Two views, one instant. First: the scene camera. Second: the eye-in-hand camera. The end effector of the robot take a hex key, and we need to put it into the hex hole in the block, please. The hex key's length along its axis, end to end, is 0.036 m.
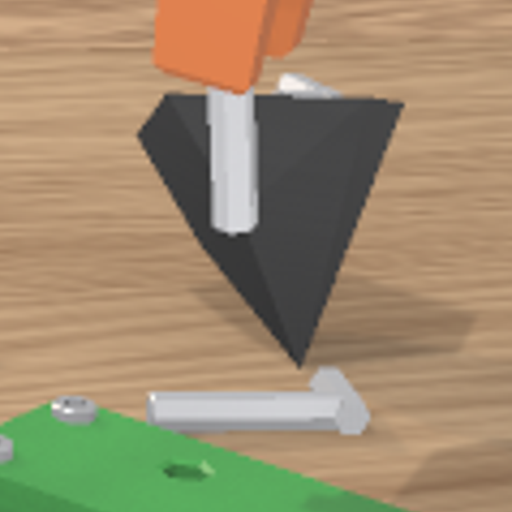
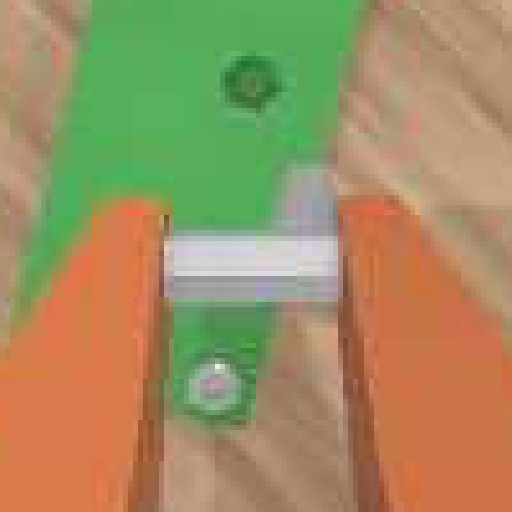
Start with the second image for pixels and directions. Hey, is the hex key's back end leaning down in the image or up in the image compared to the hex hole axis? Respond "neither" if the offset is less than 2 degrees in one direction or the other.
Up
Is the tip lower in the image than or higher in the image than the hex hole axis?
Lower
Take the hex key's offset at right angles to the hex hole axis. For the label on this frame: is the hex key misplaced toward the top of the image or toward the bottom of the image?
Bottom
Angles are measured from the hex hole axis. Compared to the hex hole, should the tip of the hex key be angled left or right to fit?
Left.
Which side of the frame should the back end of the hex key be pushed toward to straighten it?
Right
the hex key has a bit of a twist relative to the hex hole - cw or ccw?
ccw
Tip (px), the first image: (235, 227)
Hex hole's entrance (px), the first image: (186, 469)
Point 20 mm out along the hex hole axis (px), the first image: (198, 338)
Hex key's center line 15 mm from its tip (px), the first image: (232, 124)
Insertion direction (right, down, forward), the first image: [-0.14, 0.89, 0.43]
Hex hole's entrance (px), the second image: (251, 86)
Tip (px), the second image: (308, 192)
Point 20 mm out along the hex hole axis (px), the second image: (257, 128)
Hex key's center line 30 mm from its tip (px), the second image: (302, 259)
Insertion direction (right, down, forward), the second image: [-0.03, -0.21, 0.98]
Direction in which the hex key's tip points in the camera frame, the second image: [0.04, -0.11, 0.99]
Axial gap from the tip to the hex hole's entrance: 35.7 mm
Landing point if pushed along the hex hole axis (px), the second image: (290, 106)
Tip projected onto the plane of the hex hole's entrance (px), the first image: (213, 461)
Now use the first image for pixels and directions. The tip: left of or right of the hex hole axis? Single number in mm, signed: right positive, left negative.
+3.8
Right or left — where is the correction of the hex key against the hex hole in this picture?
Left
